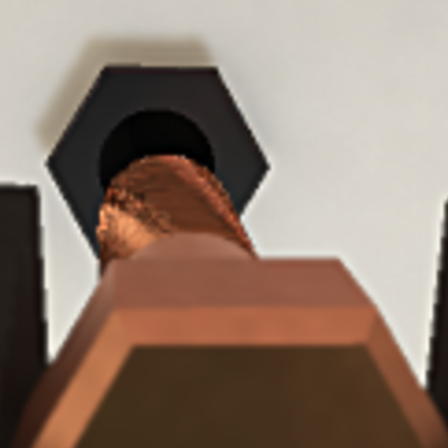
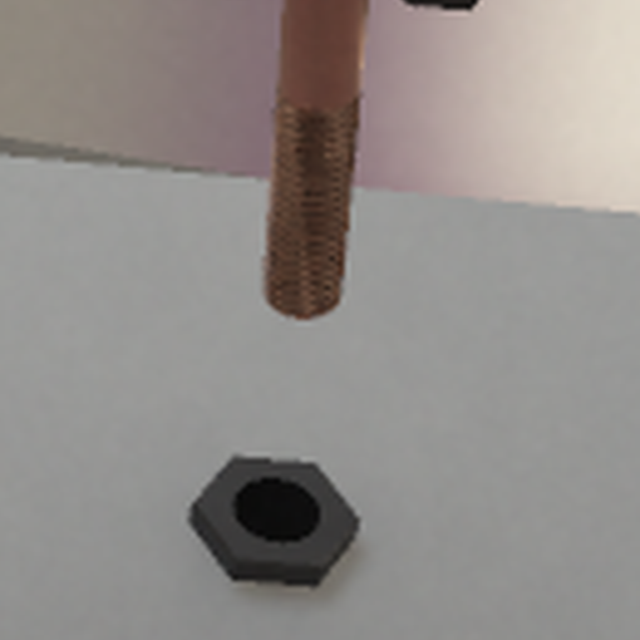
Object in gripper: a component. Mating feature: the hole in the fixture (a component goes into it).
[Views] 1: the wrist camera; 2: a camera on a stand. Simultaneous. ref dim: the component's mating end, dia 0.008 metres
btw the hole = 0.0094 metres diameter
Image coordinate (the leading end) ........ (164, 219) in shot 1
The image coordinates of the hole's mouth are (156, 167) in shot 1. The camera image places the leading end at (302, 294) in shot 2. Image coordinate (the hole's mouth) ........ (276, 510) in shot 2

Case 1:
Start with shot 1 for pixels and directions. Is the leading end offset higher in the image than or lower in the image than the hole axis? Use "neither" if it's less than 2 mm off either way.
neither
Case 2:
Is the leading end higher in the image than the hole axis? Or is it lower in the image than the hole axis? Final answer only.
Higher
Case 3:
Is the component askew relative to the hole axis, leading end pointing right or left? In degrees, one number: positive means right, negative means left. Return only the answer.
-5
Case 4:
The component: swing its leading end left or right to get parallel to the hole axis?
Right
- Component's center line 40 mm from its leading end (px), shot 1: (213, 410)
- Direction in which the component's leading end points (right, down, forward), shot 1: [-0.08, -0.01, 1.00]
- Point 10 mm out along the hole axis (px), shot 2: (290, 444)
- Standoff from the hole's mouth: 32.3 mm
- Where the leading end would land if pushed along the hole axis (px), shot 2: (254, 516)
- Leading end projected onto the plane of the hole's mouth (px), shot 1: (186, 152)
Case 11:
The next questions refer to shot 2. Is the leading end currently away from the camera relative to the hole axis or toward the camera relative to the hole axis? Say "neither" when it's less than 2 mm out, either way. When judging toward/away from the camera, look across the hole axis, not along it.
neither
